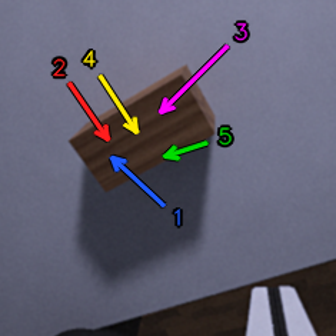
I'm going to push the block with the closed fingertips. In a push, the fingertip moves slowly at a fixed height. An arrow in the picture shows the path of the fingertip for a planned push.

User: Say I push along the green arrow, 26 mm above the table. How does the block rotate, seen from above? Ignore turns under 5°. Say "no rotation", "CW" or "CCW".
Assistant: no rotation
